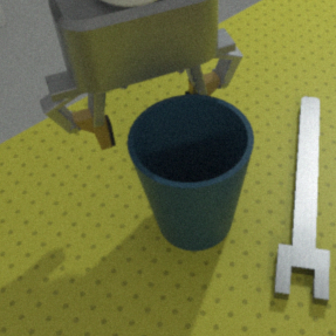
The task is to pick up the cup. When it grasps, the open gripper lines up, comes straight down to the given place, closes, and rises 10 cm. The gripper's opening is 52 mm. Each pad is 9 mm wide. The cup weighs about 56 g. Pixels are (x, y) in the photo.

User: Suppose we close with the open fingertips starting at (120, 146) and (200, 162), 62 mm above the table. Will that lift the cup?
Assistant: Yes.
